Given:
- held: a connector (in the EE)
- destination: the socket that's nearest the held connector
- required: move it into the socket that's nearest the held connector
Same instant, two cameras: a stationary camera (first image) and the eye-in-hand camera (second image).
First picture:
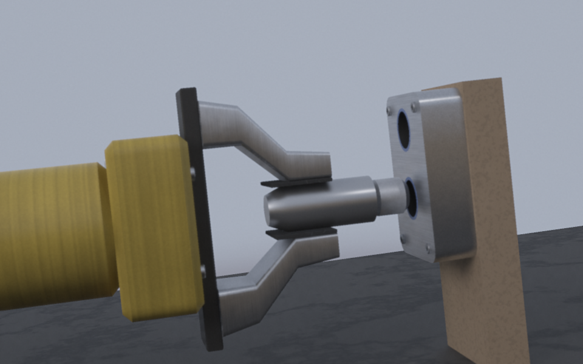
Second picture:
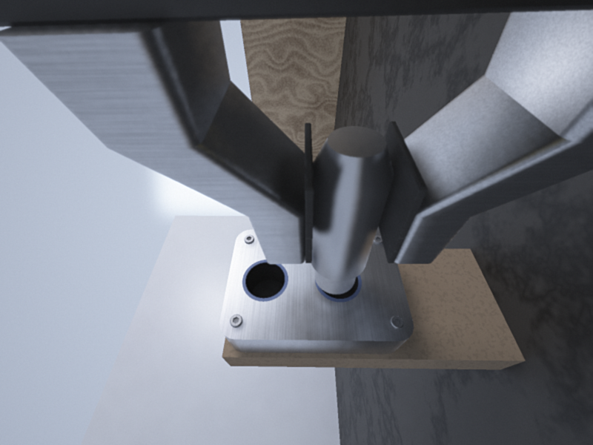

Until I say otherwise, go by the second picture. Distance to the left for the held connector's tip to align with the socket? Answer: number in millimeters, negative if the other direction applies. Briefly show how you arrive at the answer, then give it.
Tip at (334, 278), socket at (338, 279)
Gap along the axis ≈ 1.9 mm
Pushed straight in, it lands at (333, 281)
Its miss has a component of 4.3 px to the left
Scale that way ≈ 2.85 px/mm
Offset = 4.3 / 2.85 = 1.5 mm
Answer: -1.5

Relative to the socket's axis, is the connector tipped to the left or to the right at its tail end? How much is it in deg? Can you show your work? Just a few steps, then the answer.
Tip at (334, 278)
50 mm back along its center line: (353, 157)
If it were straight, that would be at (358, 162)
The difference has a component of 5.7 px to the left
At about 4.91 px/mm, that's 5.7 / 4.91 = 1.2 mm
Its tail end leans asin(1.2 / 50) = 1° that way, so its tip points to the right
Answer: Left, 1°

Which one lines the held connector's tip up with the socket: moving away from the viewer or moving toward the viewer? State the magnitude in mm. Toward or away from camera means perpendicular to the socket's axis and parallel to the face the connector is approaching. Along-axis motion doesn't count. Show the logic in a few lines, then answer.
The second picture: tip at (334, 278), socket at (338, 279)
The first picture: tip at (405, 194), socket at (410, 198)
Let g be the gap along the axis, d the offset away from the second picture's camera, and s the offset to the right in the second picture
s ≈ -1.5 mm
In the second picture it looks 0.1 mm out along the axis: 0.48 g + 0.88 d + 0.01 s = 0.1
In the first picture it looks 1.9 mm out along the axis: 0.96 g - 0.27 d + 0.11 s = 1.9
Solving: g = 1.9 mm, d = -0.9 mm
Answer: Away, 0.9 mm

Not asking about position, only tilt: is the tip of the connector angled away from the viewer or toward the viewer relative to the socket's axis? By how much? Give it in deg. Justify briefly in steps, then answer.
If it were straight, the connector would be seen about 28° from end-on
It's seen about 30° from end-on
Its tail end leans 30 - 28 = 2° away from the viewer, so its tip points toward the viewer
Answer: Toward, 2°

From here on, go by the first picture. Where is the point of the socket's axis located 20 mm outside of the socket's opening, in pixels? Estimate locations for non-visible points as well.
(360, 205)

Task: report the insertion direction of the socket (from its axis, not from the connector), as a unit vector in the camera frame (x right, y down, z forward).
[0.98, -0.12, 0.16]

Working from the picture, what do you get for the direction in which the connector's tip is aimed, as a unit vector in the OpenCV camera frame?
[0.97, -0.11, 0.19]

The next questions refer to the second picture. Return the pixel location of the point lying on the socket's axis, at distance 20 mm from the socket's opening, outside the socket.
(345, 248)

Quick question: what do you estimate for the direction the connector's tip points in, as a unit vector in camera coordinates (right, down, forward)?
[0.03, 0.66, 0.75]

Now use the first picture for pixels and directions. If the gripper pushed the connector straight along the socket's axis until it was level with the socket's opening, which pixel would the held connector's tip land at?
(410, 194)
